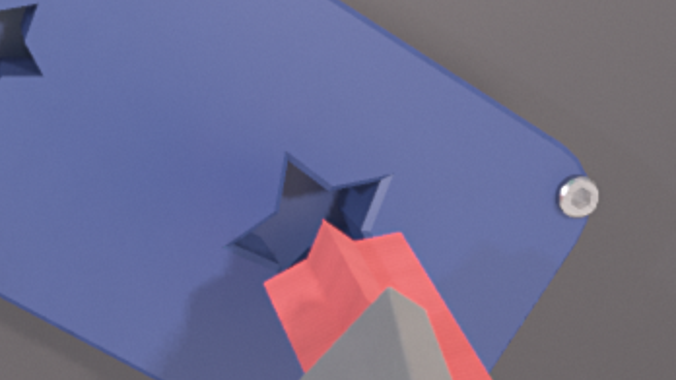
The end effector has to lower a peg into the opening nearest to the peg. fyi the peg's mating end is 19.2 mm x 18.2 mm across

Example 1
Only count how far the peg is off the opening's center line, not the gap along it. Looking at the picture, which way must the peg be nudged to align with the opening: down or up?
Down

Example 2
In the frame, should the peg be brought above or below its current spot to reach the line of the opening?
Below

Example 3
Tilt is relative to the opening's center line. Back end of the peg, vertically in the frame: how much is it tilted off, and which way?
21°, down

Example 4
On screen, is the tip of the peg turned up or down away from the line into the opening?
up

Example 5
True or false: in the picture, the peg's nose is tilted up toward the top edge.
True

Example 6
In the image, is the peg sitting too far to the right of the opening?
No

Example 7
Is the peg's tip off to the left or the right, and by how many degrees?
The left, 6°

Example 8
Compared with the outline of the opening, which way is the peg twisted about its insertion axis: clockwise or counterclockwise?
It's twisted clockwise.
